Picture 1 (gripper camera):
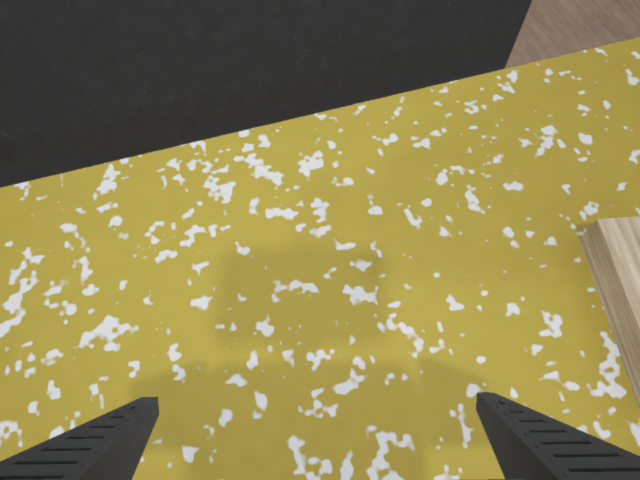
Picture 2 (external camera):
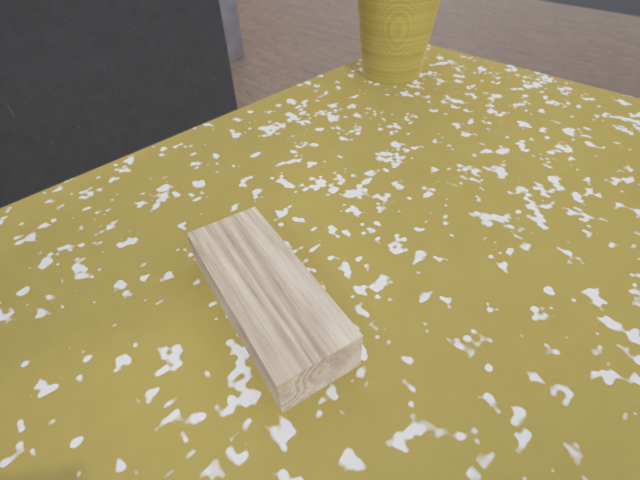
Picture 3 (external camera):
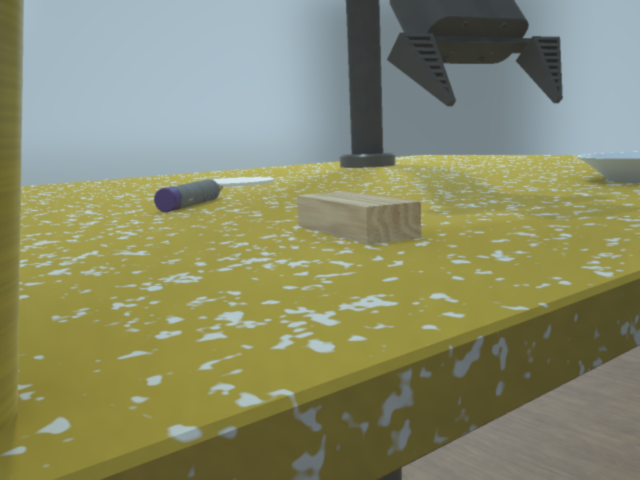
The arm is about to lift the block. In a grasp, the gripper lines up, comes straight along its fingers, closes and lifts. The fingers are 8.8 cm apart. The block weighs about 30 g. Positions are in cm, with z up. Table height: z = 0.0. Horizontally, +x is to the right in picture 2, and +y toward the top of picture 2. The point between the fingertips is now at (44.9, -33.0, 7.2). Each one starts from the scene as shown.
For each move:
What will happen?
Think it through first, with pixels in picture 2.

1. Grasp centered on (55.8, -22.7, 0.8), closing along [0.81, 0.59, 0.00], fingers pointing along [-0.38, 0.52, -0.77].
Open fingertips: (167, 377) and (365, 261)
Their height above the table: 0.8 cm
Way in: clear.
The fingers overlap it by 1.6 cm from their tips.
Width at the pads: 3.3 cm
Once gripped, the pads press on it head-on.
Weight: about 30 g
Center of mass: (266, 293)
The pads can hold that.
Answer: It's held firmly, and lifts cleanly.

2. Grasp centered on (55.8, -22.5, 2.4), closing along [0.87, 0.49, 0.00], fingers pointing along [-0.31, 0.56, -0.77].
Open fingertips: (149, 334) and (375, 239)
Their height above the table: 2.4 cm
Way in: clear.
Between the pads: nothing. They close 0.5 cm short of it.
Answer: The fingers miss it, and close on air.
